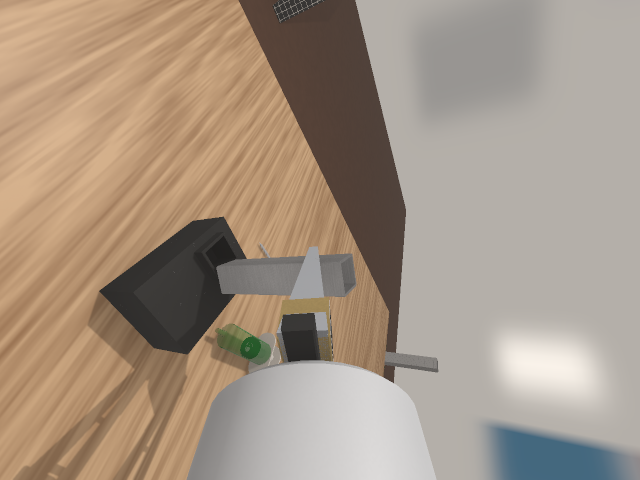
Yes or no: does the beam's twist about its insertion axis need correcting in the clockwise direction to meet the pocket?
No
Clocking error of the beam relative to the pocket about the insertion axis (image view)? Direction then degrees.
CW 24 deg
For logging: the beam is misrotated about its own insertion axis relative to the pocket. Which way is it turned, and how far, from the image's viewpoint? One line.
clockwise 24 degrees
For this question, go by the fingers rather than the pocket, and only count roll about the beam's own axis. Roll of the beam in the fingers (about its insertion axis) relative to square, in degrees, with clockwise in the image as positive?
20°
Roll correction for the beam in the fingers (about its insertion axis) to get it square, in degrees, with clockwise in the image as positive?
-20°
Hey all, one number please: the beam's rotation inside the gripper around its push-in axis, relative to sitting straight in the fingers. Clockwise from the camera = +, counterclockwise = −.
20°
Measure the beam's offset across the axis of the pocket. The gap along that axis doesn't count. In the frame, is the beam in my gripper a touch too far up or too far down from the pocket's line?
down
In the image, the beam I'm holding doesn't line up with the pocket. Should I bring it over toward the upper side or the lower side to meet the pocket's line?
upper
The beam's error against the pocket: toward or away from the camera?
Away
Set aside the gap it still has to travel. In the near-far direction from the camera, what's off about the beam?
It's too far from the camera.
